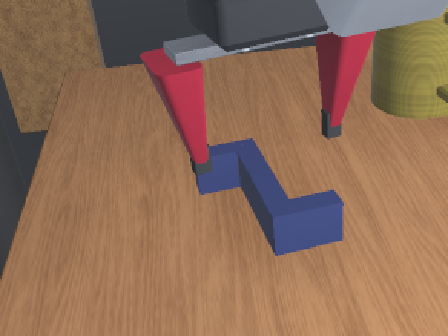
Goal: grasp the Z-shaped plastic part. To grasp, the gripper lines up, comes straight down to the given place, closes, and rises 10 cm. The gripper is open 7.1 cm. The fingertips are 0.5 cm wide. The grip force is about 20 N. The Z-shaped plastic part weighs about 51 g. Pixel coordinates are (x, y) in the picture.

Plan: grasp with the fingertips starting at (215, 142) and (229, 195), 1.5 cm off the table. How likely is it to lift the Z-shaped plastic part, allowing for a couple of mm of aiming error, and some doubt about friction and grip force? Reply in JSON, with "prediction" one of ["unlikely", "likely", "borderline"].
{"prediction": "likely"}
